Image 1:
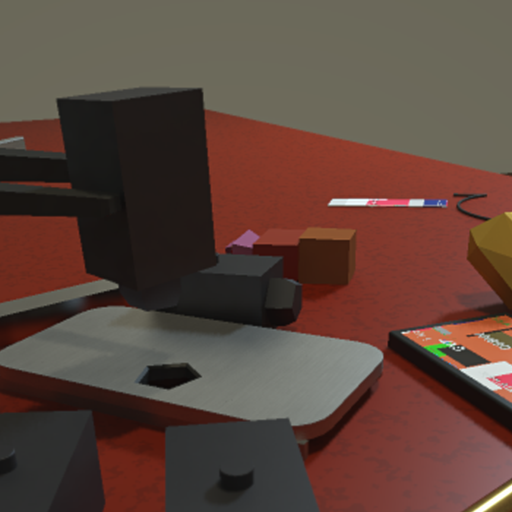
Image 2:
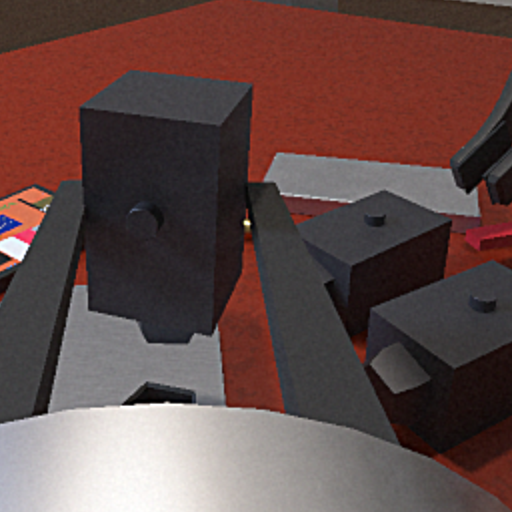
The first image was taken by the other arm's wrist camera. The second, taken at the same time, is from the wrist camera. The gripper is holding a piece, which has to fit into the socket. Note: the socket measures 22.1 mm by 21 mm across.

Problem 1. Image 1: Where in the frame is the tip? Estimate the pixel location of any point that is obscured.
[155, 302]
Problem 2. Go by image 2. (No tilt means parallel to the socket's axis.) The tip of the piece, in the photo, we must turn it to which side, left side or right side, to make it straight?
right
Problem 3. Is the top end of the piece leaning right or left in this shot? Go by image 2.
Right.
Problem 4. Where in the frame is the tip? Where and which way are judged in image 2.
[168, 326]
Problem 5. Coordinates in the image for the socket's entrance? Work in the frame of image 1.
[167, 375]
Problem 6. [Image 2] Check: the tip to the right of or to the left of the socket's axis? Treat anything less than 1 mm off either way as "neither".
right
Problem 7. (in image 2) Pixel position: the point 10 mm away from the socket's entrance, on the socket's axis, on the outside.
[157, 381]
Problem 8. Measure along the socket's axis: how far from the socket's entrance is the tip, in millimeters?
28.2 mm
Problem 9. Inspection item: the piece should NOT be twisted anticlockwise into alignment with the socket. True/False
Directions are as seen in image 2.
False
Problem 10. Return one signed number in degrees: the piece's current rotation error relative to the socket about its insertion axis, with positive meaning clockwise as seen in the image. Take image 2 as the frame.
19
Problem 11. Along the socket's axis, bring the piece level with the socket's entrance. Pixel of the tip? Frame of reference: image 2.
[171, 409]
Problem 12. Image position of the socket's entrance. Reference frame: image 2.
[159, 410]
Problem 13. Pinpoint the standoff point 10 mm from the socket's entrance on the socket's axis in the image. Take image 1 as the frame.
[165, 349]
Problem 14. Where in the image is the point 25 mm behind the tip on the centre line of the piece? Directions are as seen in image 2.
[169, 244]
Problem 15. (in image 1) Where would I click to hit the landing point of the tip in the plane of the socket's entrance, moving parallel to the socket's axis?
[162, 378]
